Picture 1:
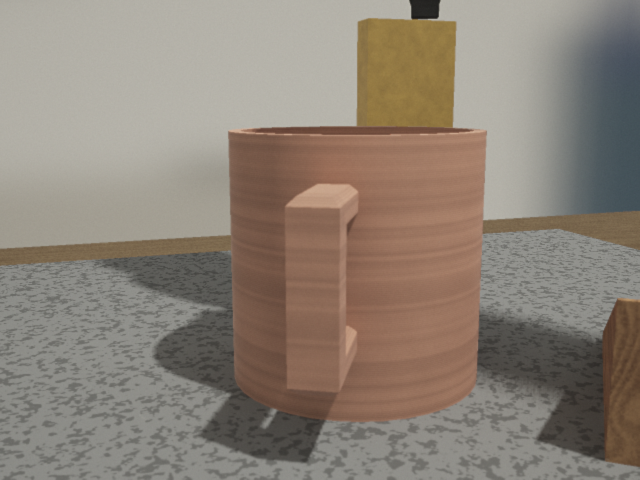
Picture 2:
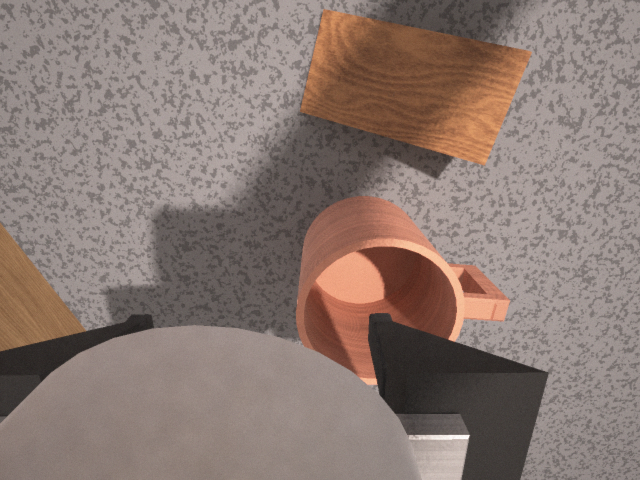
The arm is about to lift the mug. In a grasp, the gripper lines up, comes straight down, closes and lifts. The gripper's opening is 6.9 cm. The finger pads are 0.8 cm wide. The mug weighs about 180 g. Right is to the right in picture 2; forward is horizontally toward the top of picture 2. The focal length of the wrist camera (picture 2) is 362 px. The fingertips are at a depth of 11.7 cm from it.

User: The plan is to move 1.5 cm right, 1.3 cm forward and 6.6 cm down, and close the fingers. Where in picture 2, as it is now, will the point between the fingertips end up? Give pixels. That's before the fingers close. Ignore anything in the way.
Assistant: [312, 226]

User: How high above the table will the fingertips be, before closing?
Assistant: 5.1 cm

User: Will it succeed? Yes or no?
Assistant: No

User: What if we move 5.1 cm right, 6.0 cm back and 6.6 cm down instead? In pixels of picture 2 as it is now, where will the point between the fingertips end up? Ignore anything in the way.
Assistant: [377, 352]

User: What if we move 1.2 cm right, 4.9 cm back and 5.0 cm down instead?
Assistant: [306, 353]

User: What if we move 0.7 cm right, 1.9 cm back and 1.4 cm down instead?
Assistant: [287, 350]

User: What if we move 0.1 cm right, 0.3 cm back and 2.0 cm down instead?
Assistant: [272, 305]

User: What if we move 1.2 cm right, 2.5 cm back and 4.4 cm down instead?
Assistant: [304, 319]

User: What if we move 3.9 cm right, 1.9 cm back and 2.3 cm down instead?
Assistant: [368, 335]

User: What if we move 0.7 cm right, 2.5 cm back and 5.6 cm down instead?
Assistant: [294, 306]

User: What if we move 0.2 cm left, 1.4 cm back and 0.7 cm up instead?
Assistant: [254, 378]
